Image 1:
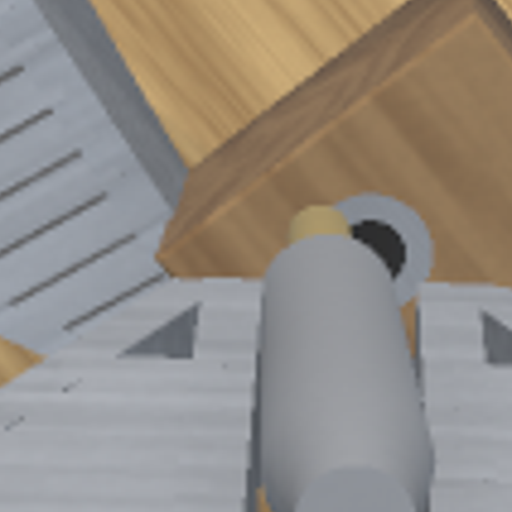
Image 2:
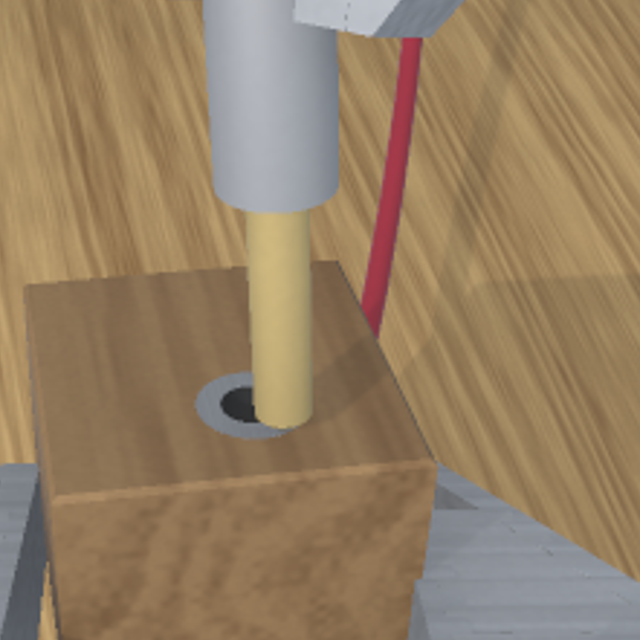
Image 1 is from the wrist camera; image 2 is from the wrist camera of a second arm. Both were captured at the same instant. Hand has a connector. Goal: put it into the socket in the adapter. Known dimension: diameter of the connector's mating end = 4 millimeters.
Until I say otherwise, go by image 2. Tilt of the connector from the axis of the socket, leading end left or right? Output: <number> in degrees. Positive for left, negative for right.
-4
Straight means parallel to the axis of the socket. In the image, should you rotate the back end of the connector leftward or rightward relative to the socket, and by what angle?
Rightward, 4°
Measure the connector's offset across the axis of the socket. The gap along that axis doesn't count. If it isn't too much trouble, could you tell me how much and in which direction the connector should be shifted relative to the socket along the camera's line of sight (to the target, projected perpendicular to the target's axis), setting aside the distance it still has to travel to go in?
3 mm away from the camera
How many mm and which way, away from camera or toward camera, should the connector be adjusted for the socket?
3 mm away from the camera.
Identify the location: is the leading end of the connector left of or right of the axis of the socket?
right
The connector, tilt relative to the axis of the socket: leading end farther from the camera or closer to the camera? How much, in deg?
1° farther
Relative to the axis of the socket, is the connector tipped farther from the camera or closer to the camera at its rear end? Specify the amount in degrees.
1° closer
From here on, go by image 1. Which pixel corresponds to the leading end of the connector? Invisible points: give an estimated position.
(319, 233)
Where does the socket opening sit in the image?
(370, 254)
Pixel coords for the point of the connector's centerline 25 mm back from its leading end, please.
(331, 331)
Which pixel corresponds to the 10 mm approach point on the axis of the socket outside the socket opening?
(369, 297)
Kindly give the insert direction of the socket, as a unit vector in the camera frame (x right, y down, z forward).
[-0.02, -0.33, 0.94]
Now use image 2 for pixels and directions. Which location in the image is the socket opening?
(252, 404)
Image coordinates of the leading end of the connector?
(283, 417)
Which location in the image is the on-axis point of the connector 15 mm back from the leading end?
(277, 226)
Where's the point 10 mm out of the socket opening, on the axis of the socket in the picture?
(256, 283)
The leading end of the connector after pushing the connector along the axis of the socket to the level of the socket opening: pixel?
(283, 430)
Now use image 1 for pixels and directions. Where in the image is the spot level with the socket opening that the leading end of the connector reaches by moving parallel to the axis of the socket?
(319, 228)
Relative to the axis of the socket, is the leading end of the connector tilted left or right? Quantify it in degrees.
3° left
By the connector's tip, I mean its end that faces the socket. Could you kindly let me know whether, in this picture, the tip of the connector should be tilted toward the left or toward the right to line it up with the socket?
The tip should be tilted toward the right.
